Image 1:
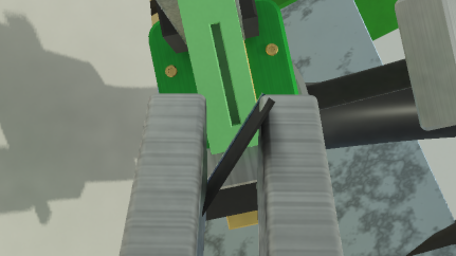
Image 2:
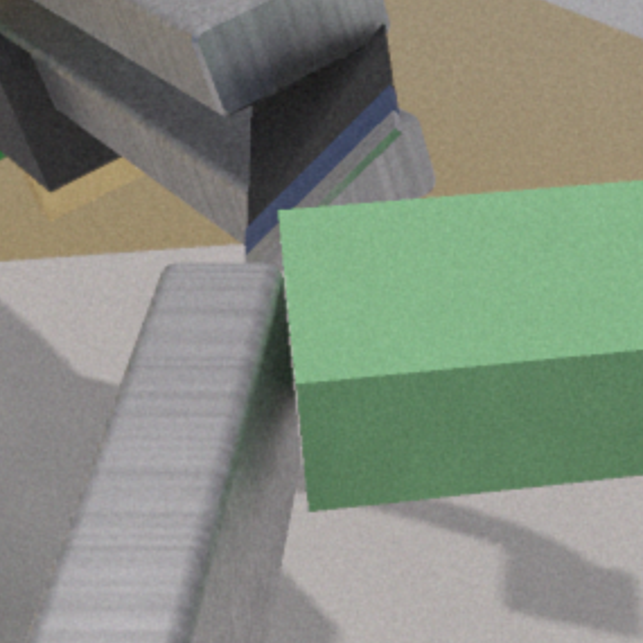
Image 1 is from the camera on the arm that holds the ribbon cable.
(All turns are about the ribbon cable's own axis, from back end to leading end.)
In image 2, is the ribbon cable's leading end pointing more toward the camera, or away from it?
toward
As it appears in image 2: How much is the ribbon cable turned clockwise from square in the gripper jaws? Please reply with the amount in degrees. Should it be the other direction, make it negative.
-31.7
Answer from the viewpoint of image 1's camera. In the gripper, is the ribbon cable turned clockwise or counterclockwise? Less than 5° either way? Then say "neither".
clockwise
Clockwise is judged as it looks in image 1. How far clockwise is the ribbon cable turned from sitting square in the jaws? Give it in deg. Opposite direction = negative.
31.7
